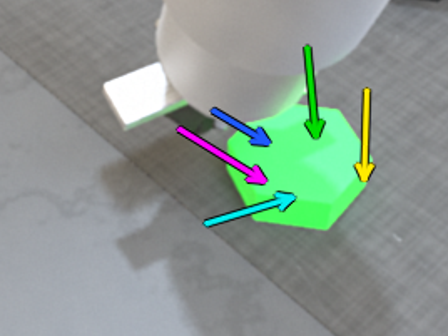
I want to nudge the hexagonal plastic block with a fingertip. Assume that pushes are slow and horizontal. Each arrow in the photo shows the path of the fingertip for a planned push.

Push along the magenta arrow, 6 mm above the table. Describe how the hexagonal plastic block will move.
It slides, and turns counterclockwise by about 15° (seen from above).
